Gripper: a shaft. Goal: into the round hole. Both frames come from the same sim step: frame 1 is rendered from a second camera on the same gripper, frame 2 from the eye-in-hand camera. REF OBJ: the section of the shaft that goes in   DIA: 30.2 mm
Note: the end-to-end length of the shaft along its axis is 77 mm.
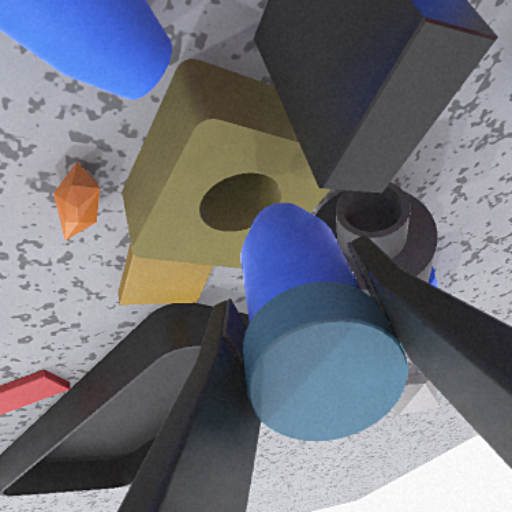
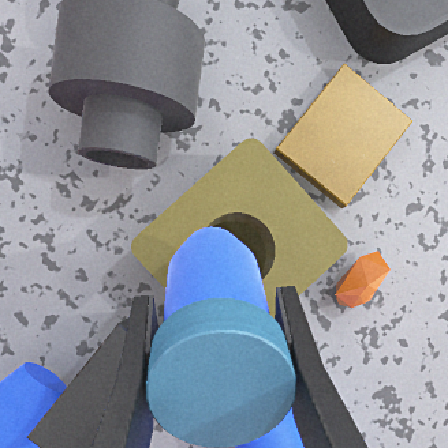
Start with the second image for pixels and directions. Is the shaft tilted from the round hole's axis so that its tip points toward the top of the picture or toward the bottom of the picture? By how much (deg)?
Up, 28°
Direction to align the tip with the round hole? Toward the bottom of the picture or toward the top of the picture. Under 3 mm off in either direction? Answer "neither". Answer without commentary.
neither
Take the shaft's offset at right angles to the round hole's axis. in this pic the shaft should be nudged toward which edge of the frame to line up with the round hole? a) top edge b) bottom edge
a
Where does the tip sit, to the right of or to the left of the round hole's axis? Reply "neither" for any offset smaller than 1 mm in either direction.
Left
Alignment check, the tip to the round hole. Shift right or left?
Right
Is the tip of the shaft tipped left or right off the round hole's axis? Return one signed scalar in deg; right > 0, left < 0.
0
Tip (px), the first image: (281, 231)
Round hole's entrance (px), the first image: (240, 204)
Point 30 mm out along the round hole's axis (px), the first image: (262, 270)
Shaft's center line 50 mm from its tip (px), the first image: (307, 314)
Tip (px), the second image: (212, 253)
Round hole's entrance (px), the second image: (237, 250)
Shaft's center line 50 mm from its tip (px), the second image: (217, 329)
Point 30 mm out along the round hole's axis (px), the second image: (244, 245)
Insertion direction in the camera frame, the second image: [-0.09, 0.00, 1.00]
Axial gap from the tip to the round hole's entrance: 19.7 mm
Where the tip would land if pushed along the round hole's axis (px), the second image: (210, 256)
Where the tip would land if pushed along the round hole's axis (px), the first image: (266, 188)
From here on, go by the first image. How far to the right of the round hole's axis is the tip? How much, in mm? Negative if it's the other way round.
10.5
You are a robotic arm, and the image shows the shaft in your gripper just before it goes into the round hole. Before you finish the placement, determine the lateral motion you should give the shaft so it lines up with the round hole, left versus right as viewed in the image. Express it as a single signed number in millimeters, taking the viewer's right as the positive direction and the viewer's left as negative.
-10.5 mm
